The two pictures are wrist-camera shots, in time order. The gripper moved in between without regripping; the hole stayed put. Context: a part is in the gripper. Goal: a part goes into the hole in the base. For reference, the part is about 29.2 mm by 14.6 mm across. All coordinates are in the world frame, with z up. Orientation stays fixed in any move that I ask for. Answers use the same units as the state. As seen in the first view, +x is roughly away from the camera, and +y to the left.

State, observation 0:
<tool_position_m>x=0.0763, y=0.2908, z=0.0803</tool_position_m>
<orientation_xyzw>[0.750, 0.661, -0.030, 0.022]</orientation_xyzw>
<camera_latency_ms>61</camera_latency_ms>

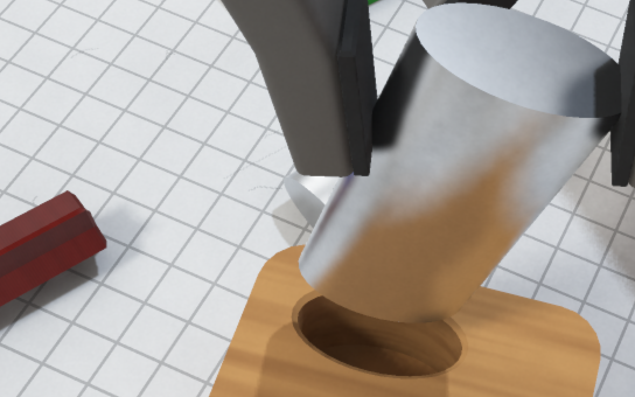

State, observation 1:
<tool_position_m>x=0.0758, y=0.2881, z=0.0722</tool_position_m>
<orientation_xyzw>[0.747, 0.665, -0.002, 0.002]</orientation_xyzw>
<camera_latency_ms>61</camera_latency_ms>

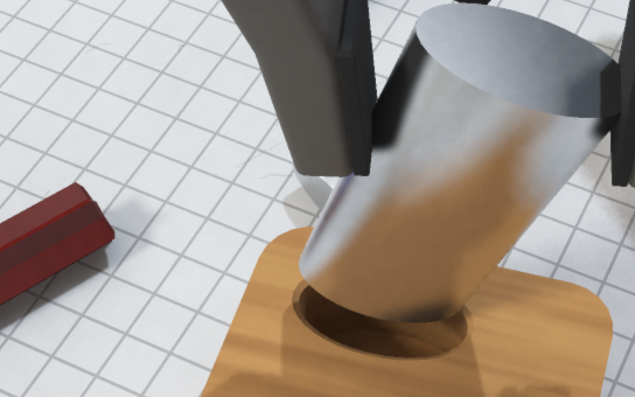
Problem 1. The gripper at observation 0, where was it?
x=0.0763, y=0.2908, z=0.0803

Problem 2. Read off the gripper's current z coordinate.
0.0722 m
